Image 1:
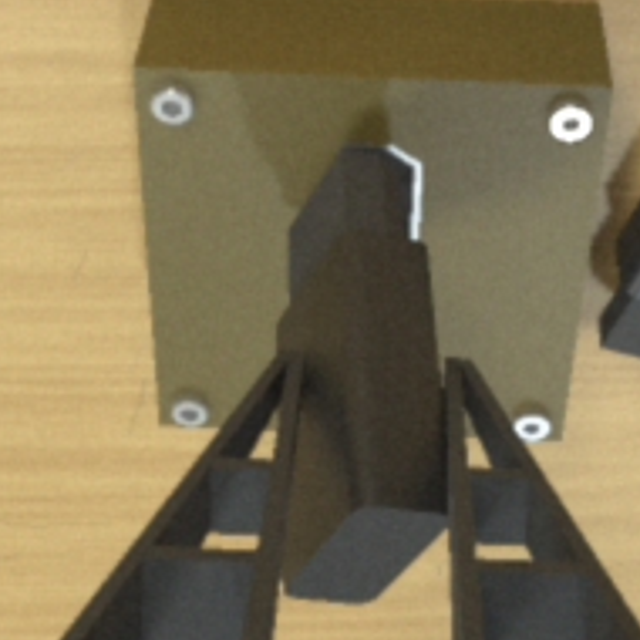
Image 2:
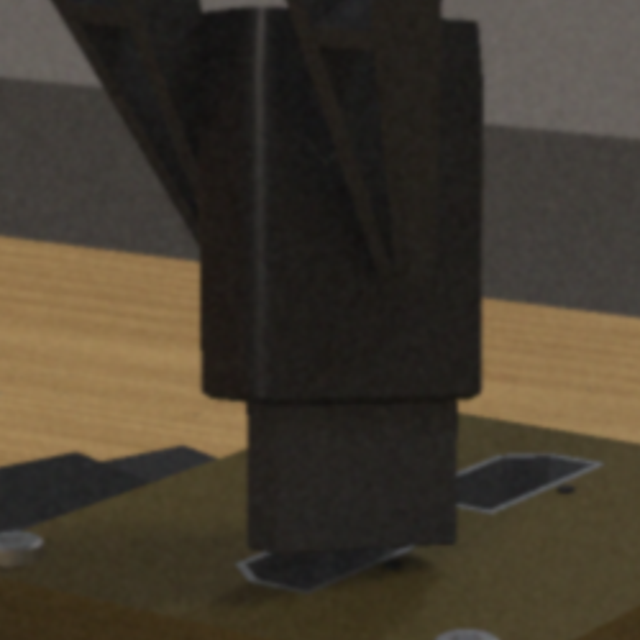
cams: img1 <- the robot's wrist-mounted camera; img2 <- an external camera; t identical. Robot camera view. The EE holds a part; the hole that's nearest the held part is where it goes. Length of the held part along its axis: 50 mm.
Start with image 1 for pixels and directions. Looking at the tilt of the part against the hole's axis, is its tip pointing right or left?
Left
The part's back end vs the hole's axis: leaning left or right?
Right
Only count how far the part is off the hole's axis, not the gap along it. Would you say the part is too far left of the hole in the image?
Yes
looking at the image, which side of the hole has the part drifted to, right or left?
left
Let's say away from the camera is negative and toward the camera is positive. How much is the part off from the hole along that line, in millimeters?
+4.0 mm
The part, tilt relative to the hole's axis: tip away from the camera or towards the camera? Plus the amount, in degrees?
Towards, 10°
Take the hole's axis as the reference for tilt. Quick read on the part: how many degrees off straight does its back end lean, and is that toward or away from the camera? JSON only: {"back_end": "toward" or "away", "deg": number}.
{"back_end": "away", "deg": 10}
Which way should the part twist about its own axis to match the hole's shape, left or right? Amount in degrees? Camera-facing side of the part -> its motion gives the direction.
Left, 22°
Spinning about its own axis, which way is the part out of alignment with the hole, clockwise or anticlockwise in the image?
It's out clockwise.
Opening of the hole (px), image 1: (378, 202)
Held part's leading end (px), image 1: (345, 195)
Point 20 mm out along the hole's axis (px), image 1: (374, 311)
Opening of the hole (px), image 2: (330, 554)
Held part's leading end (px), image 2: (343, 545)
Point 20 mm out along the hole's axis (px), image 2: (323, 359)
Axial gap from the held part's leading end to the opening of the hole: 2.9 mm
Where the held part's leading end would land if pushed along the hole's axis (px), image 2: (344, 572)
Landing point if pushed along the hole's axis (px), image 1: (346, 180)
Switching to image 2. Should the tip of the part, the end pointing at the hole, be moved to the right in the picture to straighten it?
Yes
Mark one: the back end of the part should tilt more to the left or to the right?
left
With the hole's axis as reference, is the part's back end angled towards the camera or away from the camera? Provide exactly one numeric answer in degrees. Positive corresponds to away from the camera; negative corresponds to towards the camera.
12
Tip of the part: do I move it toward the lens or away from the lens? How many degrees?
Away from the lens, 12°
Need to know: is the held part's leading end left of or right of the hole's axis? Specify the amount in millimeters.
Right, 1.4 mm
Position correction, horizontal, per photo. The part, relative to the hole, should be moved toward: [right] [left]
Left
